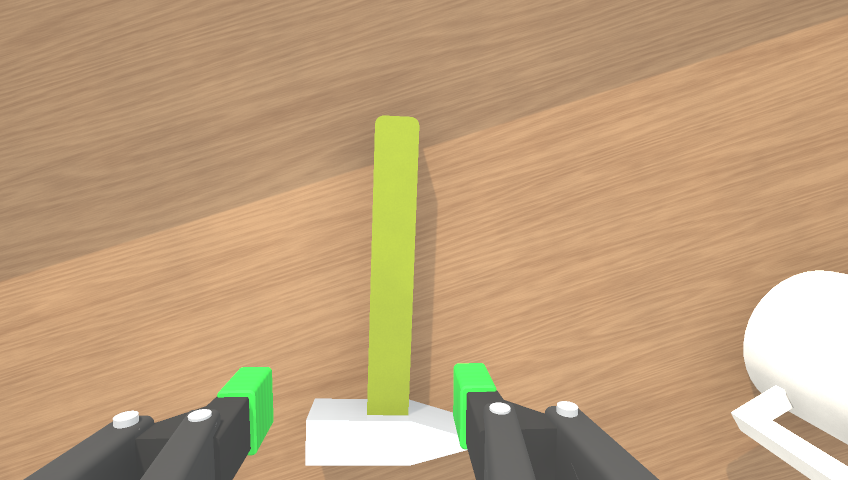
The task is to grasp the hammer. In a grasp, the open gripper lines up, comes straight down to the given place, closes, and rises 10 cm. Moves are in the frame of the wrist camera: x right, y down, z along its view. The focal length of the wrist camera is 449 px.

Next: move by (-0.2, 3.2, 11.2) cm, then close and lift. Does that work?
Yes
